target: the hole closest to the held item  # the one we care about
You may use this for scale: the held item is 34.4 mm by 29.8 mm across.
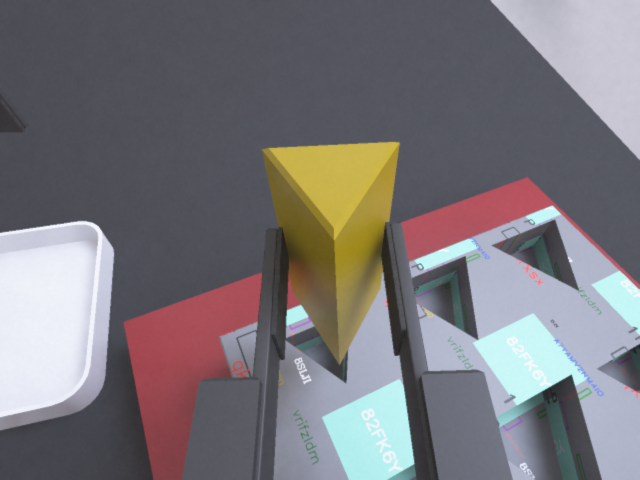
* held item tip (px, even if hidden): (337, 314)
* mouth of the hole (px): (326, 343)
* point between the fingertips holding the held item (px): (334, 241)
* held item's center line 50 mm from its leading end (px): (333, 232)
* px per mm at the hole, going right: 2.1
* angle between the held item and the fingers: 90°
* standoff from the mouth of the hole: 38.8 mm
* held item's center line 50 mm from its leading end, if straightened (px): (351, 236)
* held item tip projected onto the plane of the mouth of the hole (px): (330, 351)
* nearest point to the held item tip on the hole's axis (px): (332, 305)
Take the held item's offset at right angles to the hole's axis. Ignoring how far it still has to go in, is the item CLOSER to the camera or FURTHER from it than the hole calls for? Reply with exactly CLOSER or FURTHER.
CLOSER
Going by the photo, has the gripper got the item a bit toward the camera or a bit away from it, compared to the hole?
A bit toward the camera, 3.3 mm.
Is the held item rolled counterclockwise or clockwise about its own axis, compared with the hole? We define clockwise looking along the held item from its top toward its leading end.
clockwise
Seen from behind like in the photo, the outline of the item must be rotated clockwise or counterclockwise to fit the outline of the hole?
counterclockwise
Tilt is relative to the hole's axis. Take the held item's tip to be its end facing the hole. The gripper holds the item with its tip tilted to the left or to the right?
The tip is tilted to the right.
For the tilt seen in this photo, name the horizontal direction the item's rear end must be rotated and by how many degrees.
Right, 6°
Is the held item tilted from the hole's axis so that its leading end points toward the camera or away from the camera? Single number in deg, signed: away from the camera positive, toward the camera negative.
-1
